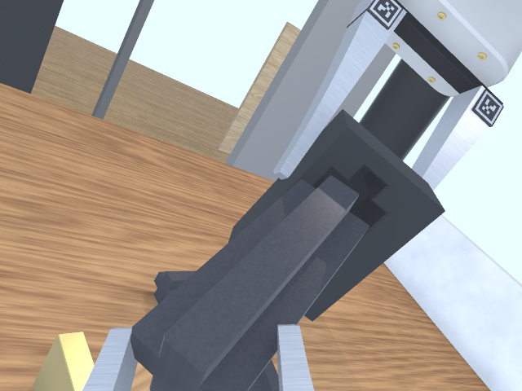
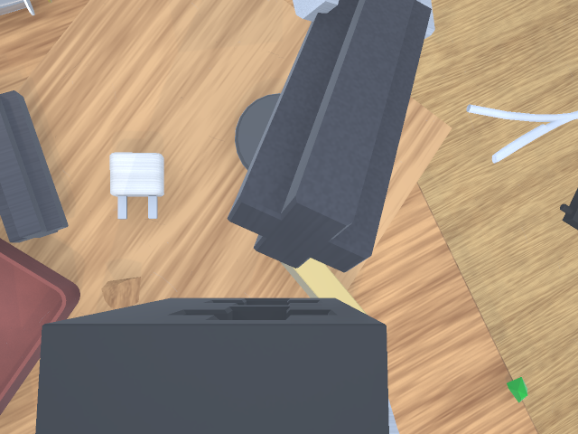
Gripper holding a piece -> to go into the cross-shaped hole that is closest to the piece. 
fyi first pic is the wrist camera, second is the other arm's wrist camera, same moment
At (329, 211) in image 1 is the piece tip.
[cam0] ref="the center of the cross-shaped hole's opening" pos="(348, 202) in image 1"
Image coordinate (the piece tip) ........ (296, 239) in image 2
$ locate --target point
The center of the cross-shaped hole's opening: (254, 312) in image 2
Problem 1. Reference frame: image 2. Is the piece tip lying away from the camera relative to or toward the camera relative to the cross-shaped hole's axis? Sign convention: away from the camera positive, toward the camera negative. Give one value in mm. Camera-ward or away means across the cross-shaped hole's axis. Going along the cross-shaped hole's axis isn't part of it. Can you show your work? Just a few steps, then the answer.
Image 2: tip at (296, 239), cross-shaped hole at (254, 312)
Image 1: tip at (329, 211), cross-shaped hole at (348, 202)
Let g be the gap along the axis, d the offset away from image 2's camera, and s the offset to the right in image 2
s ≈ 10.3 mm
In image 2 it looks 18.2 mm out along the axis: 1.0 g + 0.08 d = 18.2
In image 1 it looks -9.1 mm across the axis (right is positive): -0.78 d - 0.62 s = -9.1
Solving: g = 17.9 mm, d = 3.5 mm
Final answer: 3.5
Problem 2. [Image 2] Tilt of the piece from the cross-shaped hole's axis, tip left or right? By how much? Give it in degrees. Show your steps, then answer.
Tip at (296, 239)
50 mm back along its center line: (342, 101)
If it were straight, that would be at (295, 54)
The difference has a component of 52.6 px right
At about 3.45 px/mm, that's 52.6 / 3.45 = 15.2 mm
Its tail end leans asin(15.2 / 50) = 18° that way, so its tip points left
Final answer: left, 18 deg
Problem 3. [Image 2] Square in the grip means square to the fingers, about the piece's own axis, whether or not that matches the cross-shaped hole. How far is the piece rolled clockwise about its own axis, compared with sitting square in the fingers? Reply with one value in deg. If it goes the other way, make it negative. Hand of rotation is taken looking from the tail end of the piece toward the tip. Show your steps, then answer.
Across its tip, its midline runs from (235, 212) to (354, 266)
Square in the fingers, that would run from (244, 204) to (341, 270)
So it's rolled about 20° clockwise
Final answer: 20
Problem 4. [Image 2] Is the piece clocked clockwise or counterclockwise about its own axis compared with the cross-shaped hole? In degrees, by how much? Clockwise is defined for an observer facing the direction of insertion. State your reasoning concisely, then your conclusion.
Across its tip, its midline runs from (235, 212) to (354, 266)
Matched to the cross-shaped hole, that would run from (233, 220) to (360, 259)
So it's rolled about 17° counterclockwise
Final answer: counterclockwise, 17 deg
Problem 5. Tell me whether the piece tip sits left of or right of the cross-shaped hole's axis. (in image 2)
right
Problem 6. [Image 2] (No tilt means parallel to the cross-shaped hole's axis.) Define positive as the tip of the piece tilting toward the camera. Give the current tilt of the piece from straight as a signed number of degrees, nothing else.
22
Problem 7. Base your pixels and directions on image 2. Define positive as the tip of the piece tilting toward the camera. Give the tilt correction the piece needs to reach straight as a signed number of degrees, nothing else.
-22
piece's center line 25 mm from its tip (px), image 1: (302, 240)
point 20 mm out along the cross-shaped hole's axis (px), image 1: (352, 221)
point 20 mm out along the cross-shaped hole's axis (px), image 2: (255, 230)
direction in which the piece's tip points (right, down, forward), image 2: [-0.29, 0.83, -0.47]
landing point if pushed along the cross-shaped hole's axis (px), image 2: (296, 311)
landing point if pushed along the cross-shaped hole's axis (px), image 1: (327, 194)
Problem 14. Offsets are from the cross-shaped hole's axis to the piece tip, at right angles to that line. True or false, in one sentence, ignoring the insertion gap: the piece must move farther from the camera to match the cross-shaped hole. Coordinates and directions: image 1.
True, it must move farther from the camera.
